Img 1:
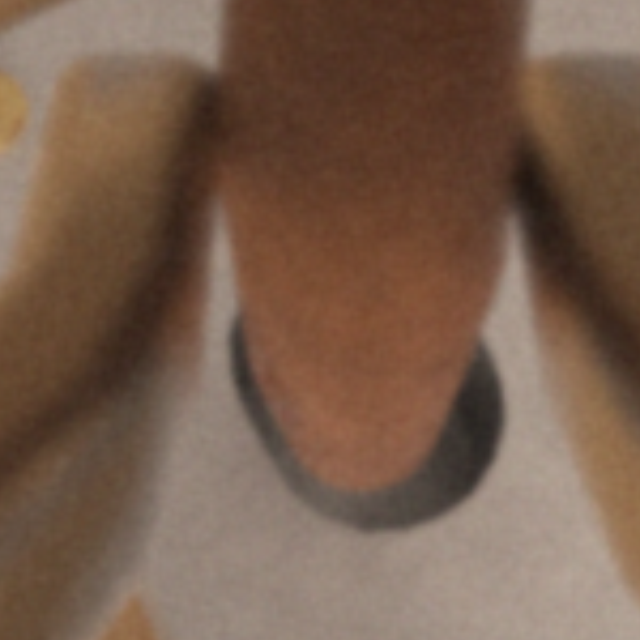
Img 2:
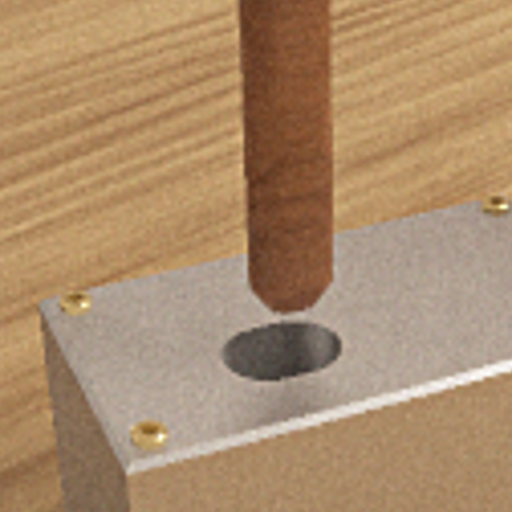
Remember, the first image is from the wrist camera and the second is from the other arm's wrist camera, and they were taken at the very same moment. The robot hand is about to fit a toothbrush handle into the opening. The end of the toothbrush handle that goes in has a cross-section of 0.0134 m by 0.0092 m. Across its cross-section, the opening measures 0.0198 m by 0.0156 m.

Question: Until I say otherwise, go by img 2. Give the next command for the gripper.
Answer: It's lined up and straight, so guide it straight in.
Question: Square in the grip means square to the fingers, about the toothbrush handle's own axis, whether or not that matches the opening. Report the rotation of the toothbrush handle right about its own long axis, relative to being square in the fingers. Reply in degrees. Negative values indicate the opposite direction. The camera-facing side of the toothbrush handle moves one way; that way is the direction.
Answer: 28
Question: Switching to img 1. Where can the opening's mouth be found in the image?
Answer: (366, 378)
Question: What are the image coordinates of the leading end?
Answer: (343, 388)
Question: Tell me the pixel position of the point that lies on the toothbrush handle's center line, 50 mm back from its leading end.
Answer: (356, 231)
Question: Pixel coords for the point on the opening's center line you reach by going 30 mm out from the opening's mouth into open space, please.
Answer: (377, 302)
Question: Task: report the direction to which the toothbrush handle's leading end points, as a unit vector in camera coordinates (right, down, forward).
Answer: [0.00, 0.26, 0.97]
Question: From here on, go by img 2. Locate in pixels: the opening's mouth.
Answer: (281, 349)
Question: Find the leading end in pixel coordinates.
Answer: (291, 303)
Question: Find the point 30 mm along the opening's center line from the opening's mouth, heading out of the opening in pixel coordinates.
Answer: (277, 183)
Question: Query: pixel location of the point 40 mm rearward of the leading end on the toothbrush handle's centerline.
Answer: (286, 64)
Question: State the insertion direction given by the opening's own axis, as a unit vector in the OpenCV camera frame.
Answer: [0.05, 0.87, 0.49]
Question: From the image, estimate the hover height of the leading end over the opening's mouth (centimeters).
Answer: 0.99 cm
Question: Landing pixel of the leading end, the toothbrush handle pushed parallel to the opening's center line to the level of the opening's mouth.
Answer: (292, 355)
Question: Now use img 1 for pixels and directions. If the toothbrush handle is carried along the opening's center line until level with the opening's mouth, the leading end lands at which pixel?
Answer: (341, 408)
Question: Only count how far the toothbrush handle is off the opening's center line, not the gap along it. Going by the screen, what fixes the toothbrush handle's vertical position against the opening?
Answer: Bring it higher
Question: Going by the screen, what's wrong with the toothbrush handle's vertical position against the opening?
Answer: It's low
